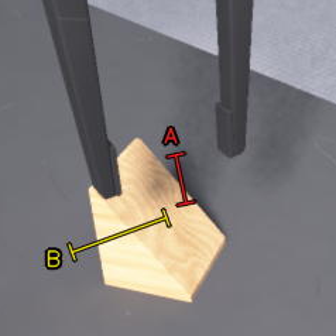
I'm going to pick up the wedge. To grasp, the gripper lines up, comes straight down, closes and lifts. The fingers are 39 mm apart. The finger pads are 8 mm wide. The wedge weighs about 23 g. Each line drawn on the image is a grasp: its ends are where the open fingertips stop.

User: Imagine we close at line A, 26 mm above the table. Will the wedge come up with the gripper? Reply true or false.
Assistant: false
